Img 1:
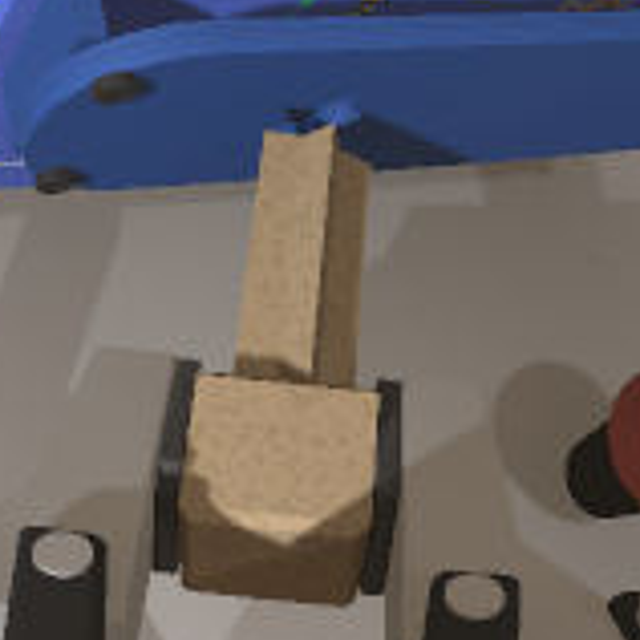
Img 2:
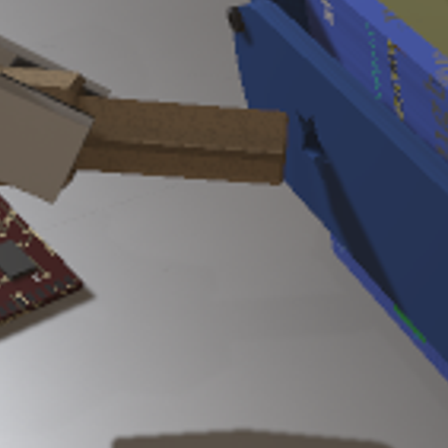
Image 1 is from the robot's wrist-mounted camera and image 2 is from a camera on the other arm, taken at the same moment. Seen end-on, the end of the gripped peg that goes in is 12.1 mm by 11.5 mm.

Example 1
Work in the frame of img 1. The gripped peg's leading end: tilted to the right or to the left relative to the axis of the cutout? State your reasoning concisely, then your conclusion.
Leading end at (311, 154)
30 mm back along its center line: (287, 391)
If it were straight, that would be at (381, 424)
The difference has a component of 79.1 px to the left
At about 10.24 px/mm, that's 79.1 / 10.24 = 7.7 mm
Its rear end leans asin(7.7 / 30) = 15° that way, so its leading end points to the right
Final answer: Right
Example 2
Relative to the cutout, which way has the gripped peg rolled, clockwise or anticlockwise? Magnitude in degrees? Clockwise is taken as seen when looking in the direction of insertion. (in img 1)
Anticlockwise, 18 degrees
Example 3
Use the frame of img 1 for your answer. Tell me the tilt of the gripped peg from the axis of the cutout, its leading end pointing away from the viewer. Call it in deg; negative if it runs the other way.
24
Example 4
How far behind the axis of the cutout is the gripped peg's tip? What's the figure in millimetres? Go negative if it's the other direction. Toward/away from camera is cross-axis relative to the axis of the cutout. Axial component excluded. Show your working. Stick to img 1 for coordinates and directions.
Img 1: leading end at (311, 154), cutout at (316, 120)
Img 2: leading end at (286, 146), cutout at (312, 143)
Let g be the gap along the axis, d the offset away from img 1's camera, and s the offset to the right in img 1
s ≈ -1.4 mm
In img 1 it looks 3.4 mm out along the axis: 0.94 g + 0.35 d = 3.4
In img 2 it looks -0.8 mm across the axis (down is positive): 1.0 d + 0.06 s = -0.8
Solving: g = 3.9 mm, d = -0.7 mm
Final answer: -0.7
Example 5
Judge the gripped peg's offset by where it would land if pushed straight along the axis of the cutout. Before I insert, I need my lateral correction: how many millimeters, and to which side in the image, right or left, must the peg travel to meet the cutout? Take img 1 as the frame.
1.4 mm, right
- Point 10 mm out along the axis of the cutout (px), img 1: (338, 205)
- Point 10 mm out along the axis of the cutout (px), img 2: (256, 163)
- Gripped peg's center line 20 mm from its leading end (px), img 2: (162, 137)
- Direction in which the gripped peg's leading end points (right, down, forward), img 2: [0.99, 0.07, 0.12]
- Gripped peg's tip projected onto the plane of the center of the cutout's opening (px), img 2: (308, 138)
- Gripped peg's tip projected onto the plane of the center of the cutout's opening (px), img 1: (303, 121)
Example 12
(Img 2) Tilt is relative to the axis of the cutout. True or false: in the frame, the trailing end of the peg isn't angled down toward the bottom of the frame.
True
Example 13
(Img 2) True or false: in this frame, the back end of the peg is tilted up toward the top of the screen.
True
